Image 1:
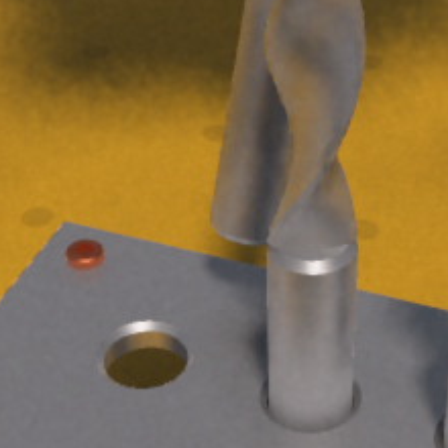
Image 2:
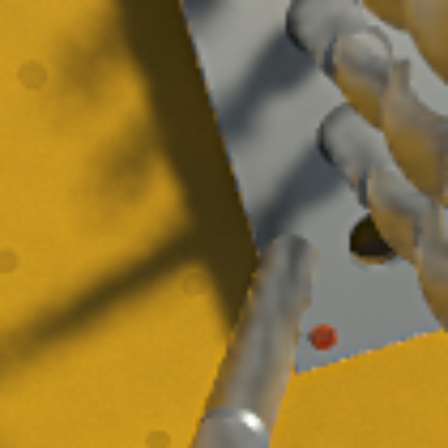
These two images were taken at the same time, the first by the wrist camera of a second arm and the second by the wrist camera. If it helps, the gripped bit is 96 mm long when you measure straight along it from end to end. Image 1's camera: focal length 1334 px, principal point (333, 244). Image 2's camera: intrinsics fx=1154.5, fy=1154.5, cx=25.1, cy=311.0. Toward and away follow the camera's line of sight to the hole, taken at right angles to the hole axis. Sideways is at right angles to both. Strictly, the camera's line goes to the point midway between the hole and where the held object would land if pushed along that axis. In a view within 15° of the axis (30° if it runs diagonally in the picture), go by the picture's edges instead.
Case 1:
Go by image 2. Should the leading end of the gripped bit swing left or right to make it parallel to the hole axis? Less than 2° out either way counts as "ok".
Left
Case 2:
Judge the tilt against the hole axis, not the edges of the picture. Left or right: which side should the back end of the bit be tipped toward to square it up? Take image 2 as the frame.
Right
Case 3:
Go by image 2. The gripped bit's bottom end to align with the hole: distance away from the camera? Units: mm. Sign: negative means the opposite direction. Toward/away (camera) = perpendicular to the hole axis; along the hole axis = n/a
8
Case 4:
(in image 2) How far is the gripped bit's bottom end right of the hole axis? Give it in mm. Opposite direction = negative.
-12
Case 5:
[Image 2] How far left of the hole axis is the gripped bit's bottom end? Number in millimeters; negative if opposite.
12
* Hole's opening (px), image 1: (145, 354)
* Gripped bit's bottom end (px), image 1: (246, 233)
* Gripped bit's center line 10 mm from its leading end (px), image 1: (263, 140)
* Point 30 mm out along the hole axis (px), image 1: (121, 95)
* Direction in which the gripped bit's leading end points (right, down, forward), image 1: [-0.19, 0.92, 0.34]
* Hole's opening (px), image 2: (379, 241)
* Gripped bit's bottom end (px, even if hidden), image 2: (291, 258)
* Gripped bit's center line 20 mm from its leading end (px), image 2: (267, 332)
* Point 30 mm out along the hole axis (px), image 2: (445, 345)
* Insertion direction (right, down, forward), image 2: [0.00, -0.48, 0.88]
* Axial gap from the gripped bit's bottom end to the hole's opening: 7 mm
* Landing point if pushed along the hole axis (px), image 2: (281, 236)
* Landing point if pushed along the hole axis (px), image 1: (248, 286)
